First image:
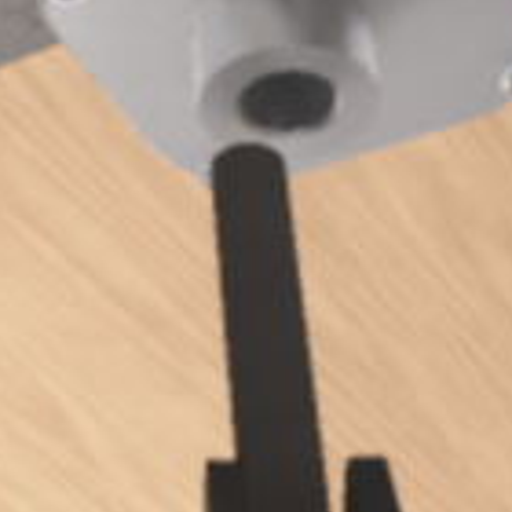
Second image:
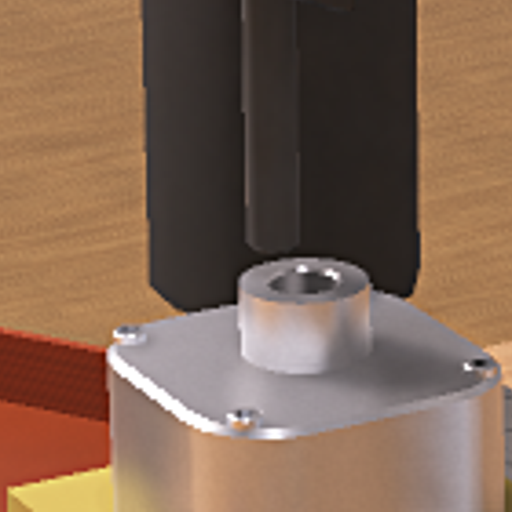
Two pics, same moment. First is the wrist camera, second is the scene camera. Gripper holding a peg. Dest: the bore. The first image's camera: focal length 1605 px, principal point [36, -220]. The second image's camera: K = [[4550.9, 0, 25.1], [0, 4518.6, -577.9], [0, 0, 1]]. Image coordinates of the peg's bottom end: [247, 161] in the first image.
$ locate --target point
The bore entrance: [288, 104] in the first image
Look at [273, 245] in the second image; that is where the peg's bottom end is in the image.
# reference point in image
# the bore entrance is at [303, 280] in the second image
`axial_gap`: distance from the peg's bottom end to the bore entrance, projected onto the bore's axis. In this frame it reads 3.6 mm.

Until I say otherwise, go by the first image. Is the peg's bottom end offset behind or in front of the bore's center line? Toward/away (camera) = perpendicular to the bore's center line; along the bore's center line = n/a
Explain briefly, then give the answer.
The first image: tip at [247, 161], bore at [288, 104]
The second image: tip at [273, 245], bore at [303, 280]
Let g be the gap along the axis, d the offset away from the first image's camera, and s the offset to the right in the first image
s ≈ -4.6 mm
In the first image it looks 4.9 mm out along the axis: 0.79 g + 0.62 d + 0.01 s = 4.9
In the second image it looks -4.0 mm across the axis (right is positive): -0.99 d + 0.13 s = -4.0
Solving: g = 3.6 mm, d = 3.4 mm
Answer: Behind

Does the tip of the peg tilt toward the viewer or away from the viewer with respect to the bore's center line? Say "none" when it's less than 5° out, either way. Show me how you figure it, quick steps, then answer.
Tip at [247, 161]
30 mm back along its center line: [279, 460]
If it were straight, that would be at [278, 463]
The difference has a component of 2.2 px toward the viewer
At about 5.98 px/mm, that's 2.2 / 5.98 = 0.4 mm
Its tail end leans asin(0.4 / 30) = 1° that way, so its tip points away from the viewer
Answer: none
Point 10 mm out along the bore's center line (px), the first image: [300, 192]
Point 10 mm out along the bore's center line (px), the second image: [301, 211]
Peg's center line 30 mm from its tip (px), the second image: [269, 35]
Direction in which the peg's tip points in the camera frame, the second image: [0.03, 0.99, 0.17]
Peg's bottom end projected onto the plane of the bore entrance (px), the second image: [274, 270]
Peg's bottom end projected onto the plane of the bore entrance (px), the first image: [243, 131]
